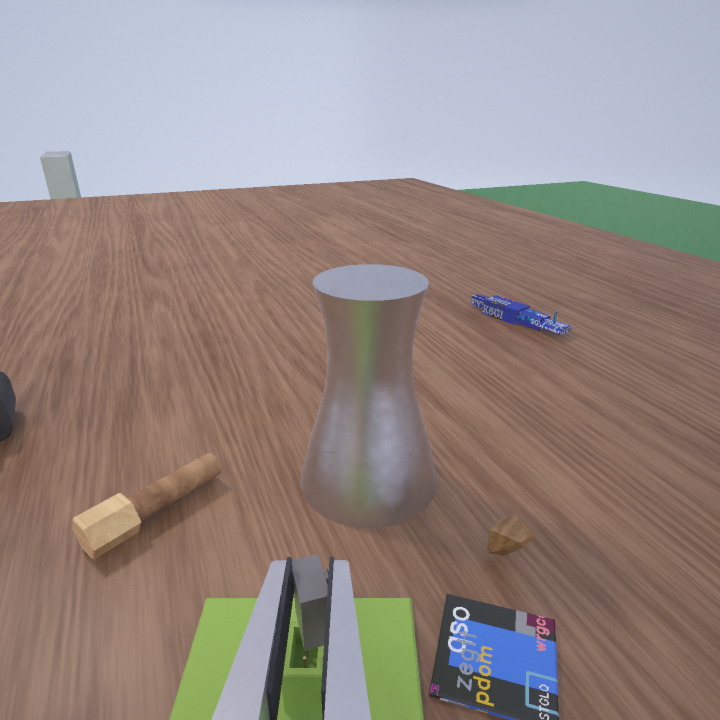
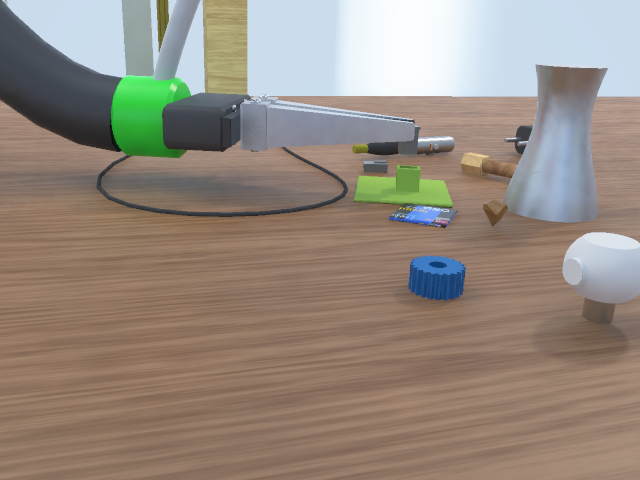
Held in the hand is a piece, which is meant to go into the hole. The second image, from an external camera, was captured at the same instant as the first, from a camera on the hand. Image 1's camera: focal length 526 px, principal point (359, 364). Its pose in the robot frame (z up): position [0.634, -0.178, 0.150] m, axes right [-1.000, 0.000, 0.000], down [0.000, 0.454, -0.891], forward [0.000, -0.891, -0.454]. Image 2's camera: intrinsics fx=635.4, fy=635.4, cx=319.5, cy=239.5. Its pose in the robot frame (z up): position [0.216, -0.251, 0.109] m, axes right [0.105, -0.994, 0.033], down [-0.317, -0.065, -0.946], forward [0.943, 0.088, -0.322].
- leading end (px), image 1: (312, 628)
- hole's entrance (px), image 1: (304, 646)
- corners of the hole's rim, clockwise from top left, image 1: (294, 626), (319, 626), (316, 667), (289, 667)
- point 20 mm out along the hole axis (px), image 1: (301, 595)
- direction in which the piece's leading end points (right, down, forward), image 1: [0.00, 0.89, 0.45]
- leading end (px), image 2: (407, 153)
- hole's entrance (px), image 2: (408, 167)
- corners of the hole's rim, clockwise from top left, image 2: (399, 165), (417, 166), (417, 168), (400, 167)
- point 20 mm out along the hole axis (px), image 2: (410, 138)
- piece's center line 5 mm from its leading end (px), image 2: (407, 146)
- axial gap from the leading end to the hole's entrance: 9.8 mm
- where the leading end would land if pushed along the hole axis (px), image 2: (406, 167)
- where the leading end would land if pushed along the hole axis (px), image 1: (314, 652)
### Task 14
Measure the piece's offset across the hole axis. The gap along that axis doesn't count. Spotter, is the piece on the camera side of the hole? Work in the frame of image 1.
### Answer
Yes
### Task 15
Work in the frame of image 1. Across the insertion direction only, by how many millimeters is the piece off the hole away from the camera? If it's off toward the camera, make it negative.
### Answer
-2.1 mm
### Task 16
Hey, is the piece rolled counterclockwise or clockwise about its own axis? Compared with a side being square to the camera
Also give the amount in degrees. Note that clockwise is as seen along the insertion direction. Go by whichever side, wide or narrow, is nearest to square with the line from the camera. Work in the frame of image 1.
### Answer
counterclockwise, 9.4°
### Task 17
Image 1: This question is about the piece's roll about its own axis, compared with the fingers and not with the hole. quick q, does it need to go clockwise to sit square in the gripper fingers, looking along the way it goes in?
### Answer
yes
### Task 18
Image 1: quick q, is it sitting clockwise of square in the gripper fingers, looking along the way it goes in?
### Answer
no
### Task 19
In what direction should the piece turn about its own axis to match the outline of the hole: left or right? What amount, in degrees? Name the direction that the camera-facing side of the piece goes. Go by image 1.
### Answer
left, 17.0°
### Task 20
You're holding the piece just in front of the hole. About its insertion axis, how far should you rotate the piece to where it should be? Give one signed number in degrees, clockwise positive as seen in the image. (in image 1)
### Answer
+17.0°
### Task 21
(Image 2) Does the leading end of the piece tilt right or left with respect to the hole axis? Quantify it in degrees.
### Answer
0.0°
